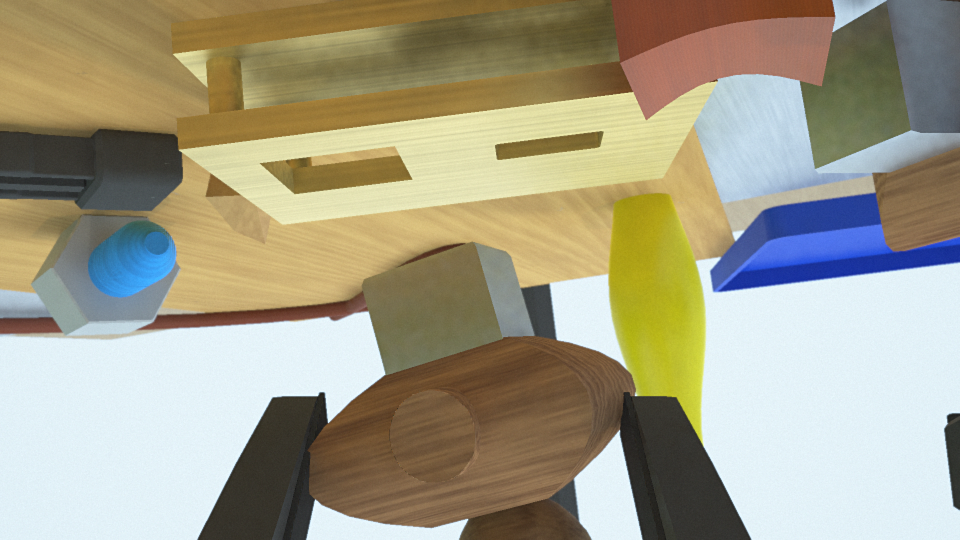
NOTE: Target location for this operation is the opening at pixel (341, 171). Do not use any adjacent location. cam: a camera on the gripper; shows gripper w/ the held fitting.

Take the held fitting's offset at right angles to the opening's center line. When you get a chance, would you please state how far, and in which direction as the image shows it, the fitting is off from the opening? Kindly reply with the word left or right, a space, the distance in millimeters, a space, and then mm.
right 13.7 mm

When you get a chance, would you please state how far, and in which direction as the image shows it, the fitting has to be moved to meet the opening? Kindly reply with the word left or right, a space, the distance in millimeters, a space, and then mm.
left 13.7 mm

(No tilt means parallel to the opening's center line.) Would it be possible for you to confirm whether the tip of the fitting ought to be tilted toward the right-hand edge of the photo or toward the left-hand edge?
It ought to be tilted toward the right-hand edge.

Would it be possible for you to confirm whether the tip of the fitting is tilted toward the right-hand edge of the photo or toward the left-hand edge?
It is tilted toward the left-hand edge.

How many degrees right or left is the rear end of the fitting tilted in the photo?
10° right.

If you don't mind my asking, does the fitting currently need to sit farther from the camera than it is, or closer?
farther

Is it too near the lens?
Yes

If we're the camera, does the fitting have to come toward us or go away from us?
away from us
